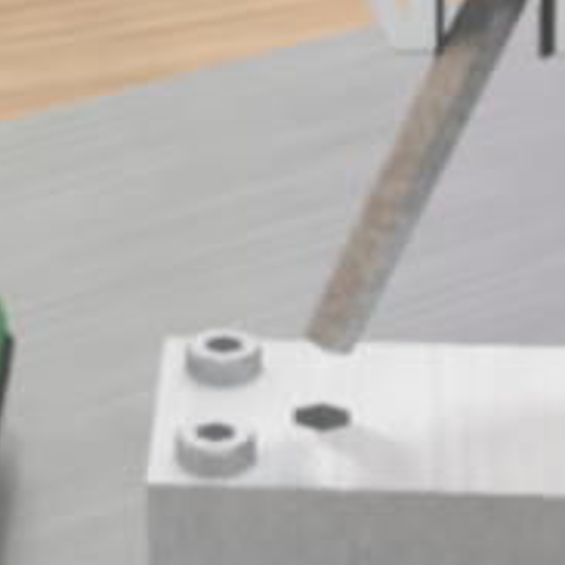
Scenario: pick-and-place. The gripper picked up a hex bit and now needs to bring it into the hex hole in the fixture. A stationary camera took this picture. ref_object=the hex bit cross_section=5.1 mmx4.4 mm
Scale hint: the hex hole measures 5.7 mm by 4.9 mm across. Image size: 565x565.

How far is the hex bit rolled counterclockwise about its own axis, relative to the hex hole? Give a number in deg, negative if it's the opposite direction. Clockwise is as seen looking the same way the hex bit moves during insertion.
0
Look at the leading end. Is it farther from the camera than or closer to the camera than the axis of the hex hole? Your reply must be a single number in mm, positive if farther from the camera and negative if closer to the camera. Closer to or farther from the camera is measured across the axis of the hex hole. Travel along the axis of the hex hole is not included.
1
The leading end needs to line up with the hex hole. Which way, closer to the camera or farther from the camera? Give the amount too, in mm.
closer, 1 mm
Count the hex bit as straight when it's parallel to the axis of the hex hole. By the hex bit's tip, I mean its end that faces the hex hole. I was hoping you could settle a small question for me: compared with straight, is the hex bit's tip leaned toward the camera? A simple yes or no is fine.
No
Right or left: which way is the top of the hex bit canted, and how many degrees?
Right, 23 degrees
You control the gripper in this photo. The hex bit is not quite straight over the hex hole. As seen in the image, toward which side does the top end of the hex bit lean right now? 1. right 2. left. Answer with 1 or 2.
1
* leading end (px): (326, 340)
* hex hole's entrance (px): (321, 417)
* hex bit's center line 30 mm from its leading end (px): (469, 51)
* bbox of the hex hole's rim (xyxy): [293, 403, 350, 431]
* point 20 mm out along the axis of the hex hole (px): (322, 203)
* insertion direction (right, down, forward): [0.03, 0.96, 0.29]
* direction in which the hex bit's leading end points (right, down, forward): [-0.35, 0.86, 0.38]
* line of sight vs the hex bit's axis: 63 deg
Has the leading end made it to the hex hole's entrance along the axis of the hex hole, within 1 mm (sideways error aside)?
no
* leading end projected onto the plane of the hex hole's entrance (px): (326, 412)
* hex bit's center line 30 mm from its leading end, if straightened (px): (327, 13)
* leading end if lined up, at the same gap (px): (322, 345)
